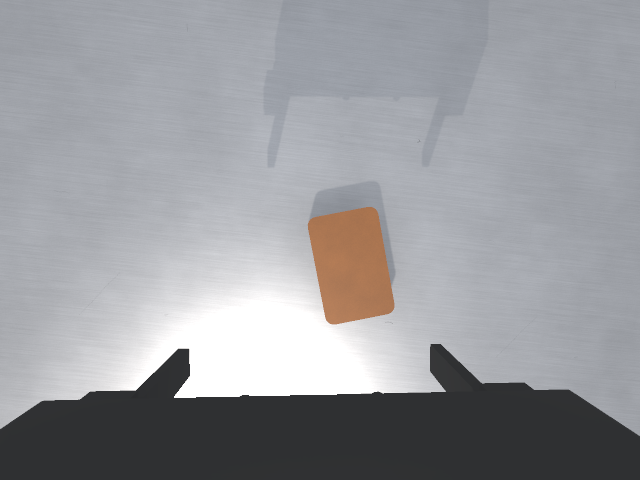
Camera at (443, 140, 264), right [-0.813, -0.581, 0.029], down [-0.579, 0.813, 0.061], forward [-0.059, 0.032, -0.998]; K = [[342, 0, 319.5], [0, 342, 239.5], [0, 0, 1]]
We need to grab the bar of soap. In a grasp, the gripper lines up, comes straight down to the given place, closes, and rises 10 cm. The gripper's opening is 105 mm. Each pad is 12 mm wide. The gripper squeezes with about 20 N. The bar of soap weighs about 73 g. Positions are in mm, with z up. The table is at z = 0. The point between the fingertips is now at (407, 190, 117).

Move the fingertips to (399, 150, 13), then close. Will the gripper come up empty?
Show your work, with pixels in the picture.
Open fingertips: (279, 264) and (421, 263)
Their height above the table: 13 mm
Way in: clear.
The fingers overlap it by 10 mm from their tips.
Width at the pads: 53 mm
Once gripped, the pads press on it about 10° from head-on.
Weight: about 73 g
Center of mass: (349, 264), 0 mm horizontally from the middle of where it's gripped
The pads can hold that.
Answer: No
